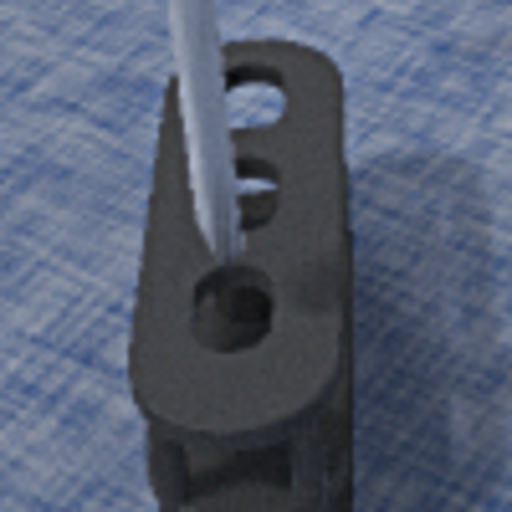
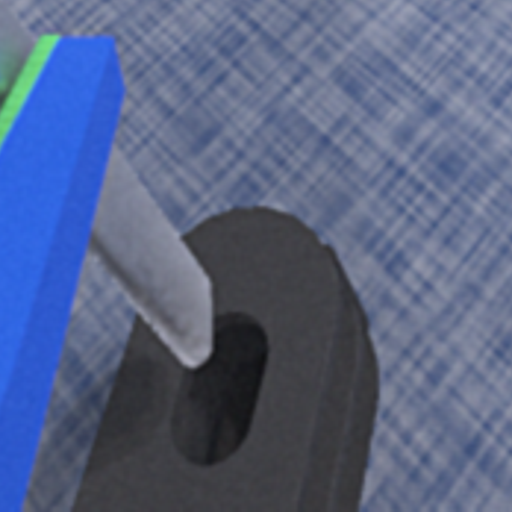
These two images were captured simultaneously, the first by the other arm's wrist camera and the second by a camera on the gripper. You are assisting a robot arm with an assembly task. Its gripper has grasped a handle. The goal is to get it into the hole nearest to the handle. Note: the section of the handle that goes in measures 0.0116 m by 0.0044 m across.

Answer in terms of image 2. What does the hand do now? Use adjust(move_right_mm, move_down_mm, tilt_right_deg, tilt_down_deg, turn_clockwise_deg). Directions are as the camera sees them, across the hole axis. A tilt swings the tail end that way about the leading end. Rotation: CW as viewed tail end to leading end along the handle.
adjust(-0.5, 3.2, 0, 0, 20)
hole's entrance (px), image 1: (232, 307)
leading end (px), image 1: (222, 252)
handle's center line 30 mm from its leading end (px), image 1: (200, 79)
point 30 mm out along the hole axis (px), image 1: (212, 145)
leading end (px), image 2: (202, 328)
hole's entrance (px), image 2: (220, 385)
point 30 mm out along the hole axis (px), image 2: (160, 312)
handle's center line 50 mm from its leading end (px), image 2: (82, 172)
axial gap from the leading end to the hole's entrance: 13 mm
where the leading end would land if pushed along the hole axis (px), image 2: (227, 360)
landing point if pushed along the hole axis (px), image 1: (231, 322)
